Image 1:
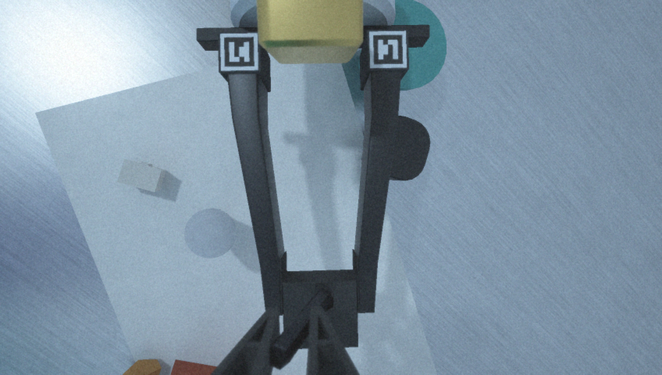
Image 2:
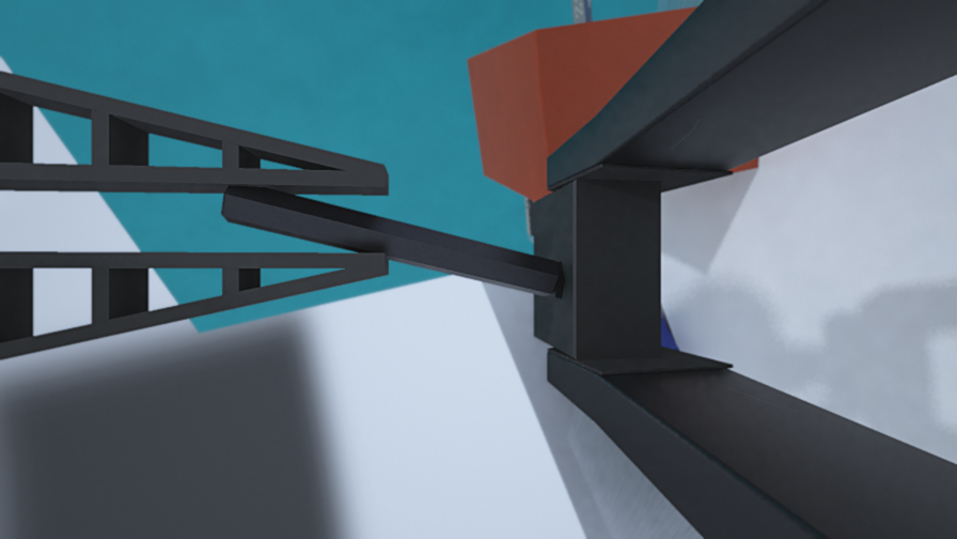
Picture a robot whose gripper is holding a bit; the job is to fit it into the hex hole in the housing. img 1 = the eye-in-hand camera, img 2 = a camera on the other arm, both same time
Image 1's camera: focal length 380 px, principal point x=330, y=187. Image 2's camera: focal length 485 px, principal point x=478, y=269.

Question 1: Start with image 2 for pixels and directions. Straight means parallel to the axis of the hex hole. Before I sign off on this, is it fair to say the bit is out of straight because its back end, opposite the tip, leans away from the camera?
No

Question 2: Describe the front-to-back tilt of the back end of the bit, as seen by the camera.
Leaning toward the camera

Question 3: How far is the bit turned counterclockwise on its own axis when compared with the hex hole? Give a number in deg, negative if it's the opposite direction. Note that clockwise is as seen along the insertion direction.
+10.2

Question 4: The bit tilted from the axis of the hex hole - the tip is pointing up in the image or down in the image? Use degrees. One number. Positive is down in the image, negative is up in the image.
+13.1

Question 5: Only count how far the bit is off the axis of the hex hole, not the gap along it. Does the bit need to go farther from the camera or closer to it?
Farther from the camera, by 3 mm.

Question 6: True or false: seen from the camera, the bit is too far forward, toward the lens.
True
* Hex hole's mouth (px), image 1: x=324, y=302
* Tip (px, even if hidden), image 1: x=324, y=296
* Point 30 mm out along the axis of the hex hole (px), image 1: x=325, y=336
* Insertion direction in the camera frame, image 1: [-0.02, -0.08, 1.00]
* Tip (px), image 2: x=552, y=279
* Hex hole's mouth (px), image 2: x=558, y=280
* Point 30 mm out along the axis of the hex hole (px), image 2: x=399, y=280
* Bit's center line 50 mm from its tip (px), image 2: x=267, y=210
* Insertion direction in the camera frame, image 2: [0.99, 0.00, 0.14]
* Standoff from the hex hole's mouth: 2 mm
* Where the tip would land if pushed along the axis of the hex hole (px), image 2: x=564, y=279
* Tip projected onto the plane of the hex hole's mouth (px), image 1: x=324, y=294
